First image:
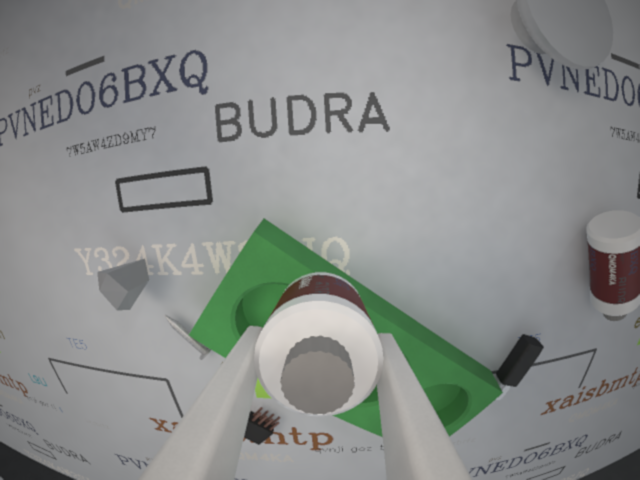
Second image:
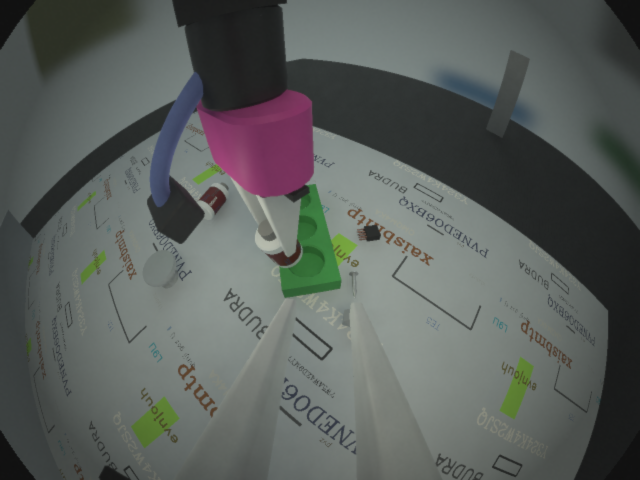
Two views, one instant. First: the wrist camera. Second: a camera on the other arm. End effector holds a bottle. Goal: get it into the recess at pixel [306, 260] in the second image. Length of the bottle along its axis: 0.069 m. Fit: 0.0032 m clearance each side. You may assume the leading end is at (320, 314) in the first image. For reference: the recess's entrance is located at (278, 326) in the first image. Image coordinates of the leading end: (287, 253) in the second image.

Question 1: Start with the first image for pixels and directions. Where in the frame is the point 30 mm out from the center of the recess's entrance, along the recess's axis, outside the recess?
(269, 364)
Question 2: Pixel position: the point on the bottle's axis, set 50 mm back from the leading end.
(318, 356)
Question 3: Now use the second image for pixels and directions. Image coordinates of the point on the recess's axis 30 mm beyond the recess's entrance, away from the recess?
(304, 246)
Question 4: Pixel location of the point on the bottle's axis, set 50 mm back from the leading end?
(273, 235)
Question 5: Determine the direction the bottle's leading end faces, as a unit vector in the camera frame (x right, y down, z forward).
[0.20, 0.44, 0.87]
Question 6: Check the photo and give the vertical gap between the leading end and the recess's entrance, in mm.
6 mm
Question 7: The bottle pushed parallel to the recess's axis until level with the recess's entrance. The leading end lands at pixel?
(288, 256)
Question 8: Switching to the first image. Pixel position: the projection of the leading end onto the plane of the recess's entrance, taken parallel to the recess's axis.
(320, 307)
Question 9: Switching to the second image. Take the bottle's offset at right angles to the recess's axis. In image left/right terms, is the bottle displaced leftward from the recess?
Yes
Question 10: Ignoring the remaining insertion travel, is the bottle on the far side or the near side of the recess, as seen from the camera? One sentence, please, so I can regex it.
It is on the far side.
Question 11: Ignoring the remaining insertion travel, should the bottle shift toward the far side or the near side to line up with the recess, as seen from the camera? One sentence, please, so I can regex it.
It should shift toward the near side.
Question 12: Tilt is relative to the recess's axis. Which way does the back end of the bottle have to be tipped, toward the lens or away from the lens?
Away from the lens
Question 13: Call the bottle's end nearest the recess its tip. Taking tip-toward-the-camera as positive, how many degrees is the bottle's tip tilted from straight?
-8 degrees
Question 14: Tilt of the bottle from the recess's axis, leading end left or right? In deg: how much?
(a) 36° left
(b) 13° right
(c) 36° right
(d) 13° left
b
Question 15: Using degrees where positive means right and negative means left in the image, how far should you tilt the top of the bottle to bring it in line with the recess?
13°
